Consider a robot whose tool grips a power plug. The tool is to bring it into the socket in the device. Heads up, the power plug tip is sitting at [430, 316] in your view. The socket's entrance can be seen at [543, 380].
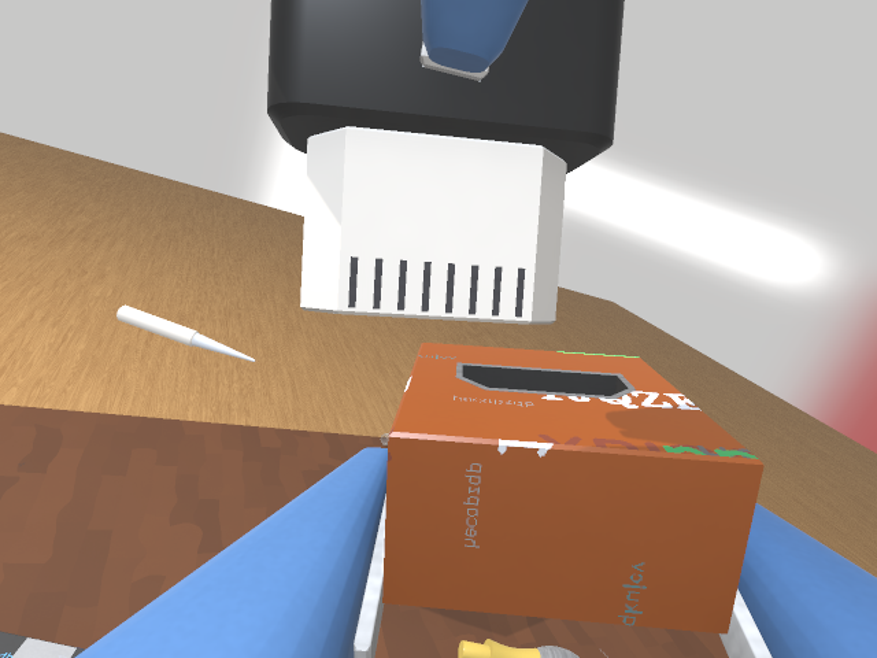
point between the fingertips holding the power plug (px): [439, 97]
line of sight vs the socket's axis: 72.3 degrees
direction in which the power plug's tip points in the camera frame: [-0.06, 1.00, 0.06]
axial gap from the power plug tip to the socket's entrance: 11.4 mm
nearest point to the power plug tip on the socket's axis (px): [553, 288]
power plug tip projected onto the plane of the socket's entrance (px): [423, 450]
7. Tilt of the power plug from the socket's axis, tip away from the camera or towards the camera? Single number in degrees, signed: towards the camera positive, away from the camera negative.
9.4
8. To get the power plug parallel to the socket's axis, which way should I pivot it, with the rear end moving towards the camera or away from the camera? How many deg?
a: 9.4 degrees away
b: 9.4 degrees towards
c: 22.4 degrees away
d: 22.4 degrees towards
b
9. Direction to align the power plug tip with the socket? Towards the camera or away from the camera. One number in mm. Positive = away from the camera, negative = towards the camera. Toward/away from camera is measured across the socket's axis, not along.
22.1
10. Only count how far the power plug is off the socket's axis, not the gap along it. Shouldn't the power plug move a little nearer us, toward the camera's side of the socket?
No
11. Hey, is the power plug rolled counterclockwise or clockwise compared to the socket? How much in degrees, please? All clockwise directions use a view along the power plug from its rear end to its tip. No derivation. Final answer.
counterclockwise, 9.6 degrees
